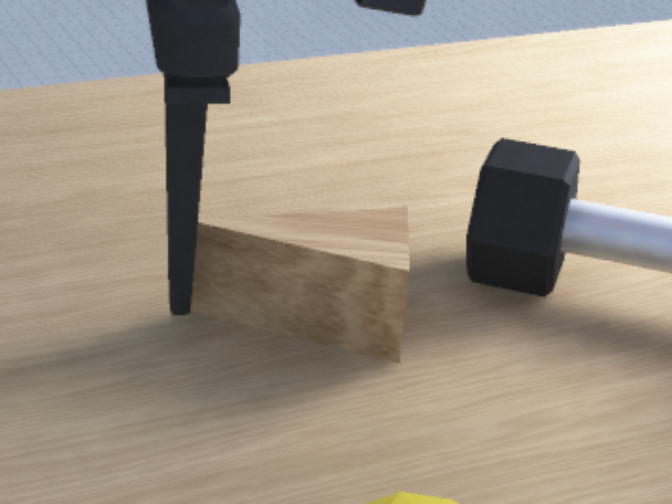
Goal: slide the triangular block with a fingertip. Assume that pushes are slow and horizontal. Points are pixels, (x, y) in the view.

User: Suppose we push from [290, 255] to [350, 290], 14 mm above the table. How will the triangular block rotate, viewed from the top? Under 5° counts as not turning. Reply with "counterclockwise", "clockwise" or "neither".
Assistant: clockwise

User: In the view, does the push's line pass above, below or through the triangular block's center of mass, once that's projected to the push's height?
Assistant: Above it

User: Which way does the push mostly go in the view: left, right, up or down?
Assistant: right
